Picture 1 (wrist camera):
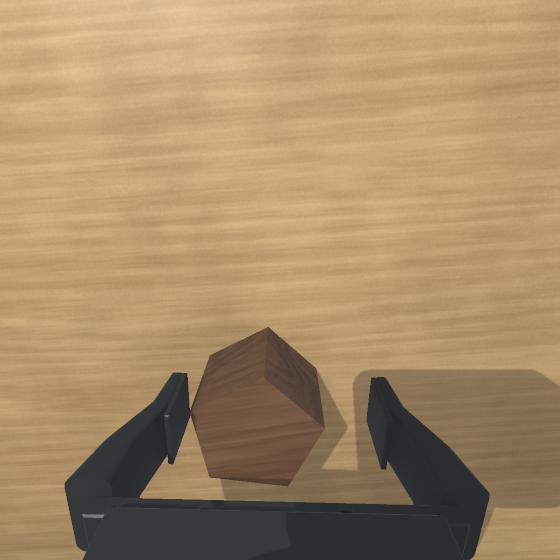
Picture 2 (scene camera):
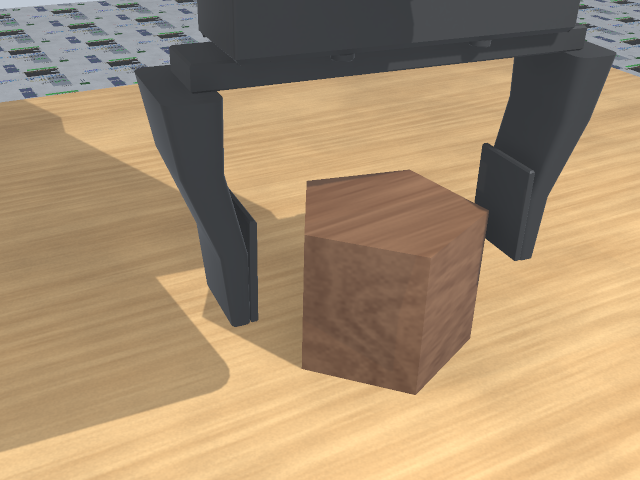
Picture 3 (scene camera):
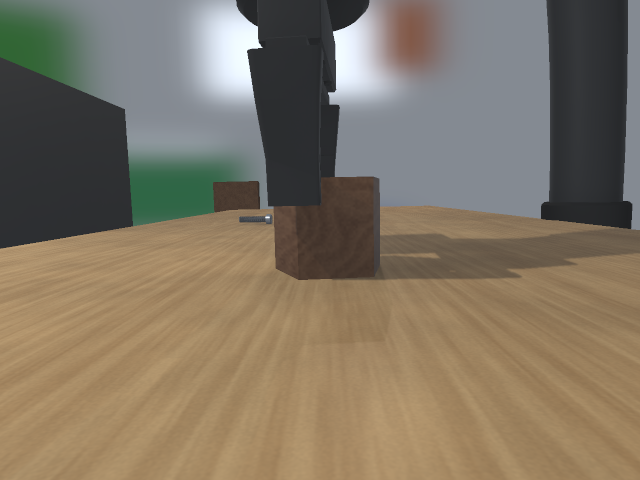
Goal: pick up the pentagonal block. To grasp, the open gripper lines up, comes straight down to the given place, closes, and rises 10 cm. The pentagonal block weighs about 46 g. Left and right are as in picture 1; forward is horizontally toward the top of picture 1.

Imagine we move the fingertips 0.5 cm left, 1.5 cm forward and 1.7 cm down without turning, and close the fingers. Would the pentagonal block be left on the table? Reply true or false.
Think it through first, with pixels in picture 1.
Open fingertips: [184, 342] and [351, 345]
Their height above the table: 1.4 cm
Way in: clear.
The fingers overlap it by 2.8 cm from their tips.
They meet a corner or a slope.
That's too steep for friction to hold.
Answer: true

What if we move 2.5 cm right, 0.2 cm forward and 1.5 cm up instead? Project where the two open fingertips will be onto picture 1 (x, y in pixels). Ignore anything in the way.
[246, 414] and [444, 419]

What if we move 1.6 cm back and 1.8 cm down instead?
[201, 400] and [357, 404]

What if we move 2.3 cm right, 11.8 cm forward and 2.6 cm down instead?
[242, 83] and [439, 87]

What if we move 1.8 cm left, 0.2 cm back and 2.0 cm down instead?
[161, 371] and [320, 375]
